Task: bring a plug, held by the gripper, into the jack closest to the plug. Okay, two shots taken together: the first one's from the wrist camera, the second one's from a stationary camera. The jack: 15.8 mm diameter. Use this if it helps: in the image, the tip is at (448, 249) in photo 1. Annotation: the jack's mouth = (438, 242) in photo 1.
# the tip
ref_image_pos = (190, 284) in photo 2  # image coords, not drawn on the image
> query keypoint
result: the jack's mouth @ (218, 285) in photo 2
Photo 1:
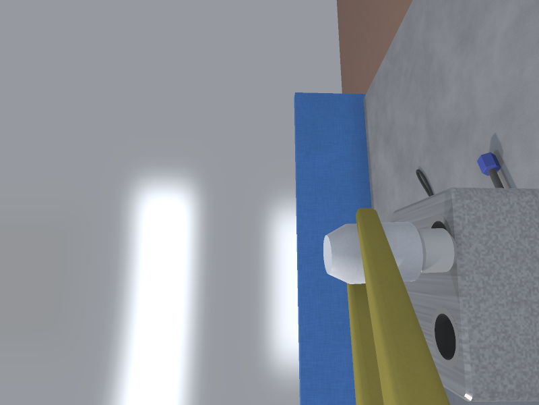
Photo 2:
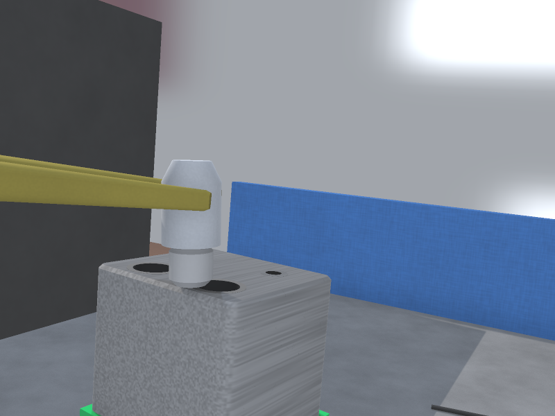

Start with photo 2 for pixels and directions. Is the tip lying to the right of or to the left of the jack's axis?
Left
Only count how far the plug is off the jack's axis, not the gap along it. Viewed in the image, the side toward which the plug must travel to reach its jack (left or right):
Right
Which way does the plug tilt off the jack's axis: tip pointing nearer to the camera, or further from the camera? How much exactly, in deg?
1 deg nearer
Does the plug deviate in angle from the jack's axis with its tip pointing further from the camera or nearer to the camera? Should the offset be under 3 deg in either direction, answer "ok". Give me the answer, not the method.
ok
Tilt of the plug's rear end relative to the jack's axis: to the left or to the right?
Left
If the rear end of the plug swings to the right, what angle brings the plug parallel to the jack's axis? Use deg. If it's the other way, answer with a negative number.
3
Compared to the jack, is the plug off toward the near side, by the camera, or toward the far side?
Toward the near side, 5.5 mm.
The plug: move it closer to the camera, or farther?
Farther
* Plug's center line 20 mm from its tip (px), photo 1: (392, 251)
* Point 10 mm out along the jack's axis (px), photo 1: (412, 241)
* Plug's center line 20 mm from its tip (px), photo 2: (191, 226)
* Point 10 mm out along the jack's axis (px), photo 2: (219, 258)
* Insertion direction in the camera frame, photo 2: [-0.08, 0.99, 0.11]
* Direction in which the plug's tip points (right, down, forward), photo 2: [-0.02, 0.99, 0.11]
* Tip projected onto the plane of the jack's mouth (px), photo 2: (190, 288)
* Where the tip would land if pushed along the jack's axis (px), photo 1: (453, 249)
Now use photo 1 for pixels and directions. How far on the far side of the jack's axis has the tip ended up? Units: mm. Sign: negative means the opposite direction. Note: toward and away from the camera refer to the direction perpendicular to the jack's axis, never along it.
-10.6
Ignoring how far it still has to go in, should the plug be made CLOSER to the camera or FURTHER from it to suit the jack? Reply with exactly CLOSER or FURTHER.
FURTHER
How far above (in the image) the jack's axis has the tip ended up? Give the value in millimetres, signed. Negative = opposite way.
-2.6
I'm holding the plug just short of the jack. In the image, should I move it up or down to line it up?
up
